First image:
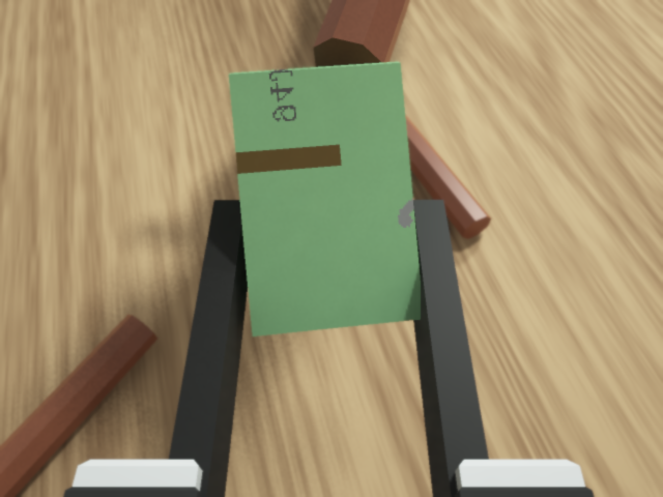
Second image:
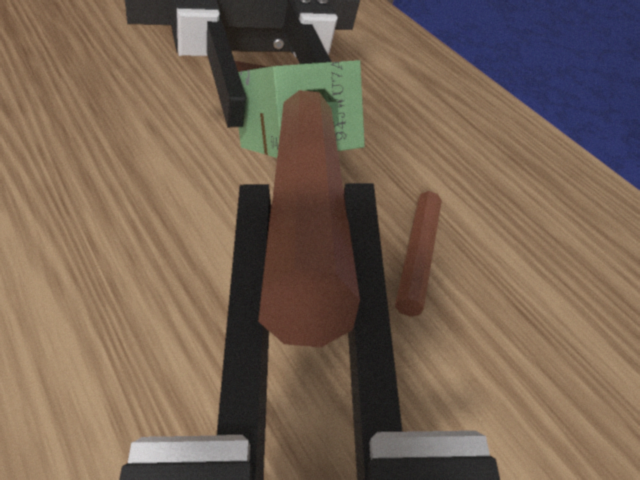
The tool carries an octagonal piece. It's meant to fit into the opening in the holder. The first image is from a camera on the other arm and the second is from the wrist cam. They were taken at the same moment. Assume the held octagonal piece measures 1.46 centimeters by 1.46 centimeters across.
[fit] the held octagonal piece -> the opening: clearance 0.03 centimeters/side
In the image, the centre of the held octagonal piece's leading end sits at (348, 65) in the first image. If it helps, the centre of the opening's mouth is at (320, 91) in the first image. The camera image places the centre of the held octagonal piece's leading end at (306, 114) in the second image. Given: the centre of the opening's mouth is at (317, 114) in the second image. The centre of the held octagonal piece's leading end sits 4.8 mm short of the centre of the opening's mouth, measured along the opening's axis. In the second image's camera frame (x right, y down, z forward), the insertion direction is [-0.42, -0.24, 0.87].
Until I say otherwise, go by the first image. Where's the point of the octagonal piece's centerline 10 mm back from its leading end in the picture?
(362, 26)
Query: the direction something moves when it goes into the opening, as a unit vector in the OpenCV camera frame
[0.09, 1.00, 0.01]
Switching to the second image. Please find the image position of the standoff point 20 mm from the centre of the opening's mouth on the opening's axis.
(347, 116)
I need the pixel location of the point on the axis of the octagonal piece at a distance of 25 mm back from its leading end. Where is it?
(306, 145)
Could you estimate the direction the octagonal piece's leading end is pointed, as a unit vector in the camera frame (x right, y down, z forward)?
[-0.02, -0.53, 0.85]
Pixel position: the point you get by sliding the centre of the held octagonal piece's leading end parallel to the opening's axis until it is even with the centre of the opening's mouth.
(300, 114)
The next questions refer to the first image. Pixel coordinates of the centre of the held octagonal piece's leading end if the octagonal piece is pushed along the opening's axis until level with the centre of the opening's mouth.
(350, 88)
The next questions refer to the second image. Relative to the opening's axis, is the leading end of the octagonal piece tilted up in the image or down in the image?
up
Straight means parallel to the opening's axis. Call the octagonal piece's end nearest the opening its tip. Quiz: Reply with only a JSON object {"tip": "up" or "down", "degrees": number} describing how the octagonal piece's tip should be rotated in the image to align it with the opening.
{"tip": "down", "degrees": 18}
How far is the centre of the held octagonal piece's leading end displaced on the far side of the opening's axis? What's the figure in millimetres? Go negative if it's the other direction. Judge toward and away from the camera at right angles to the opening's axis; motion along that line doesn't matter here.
-6
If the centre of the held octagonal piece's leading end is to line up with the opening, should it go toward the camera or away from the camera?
away
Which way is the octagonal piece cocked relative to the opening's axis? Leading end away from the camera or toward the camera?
away
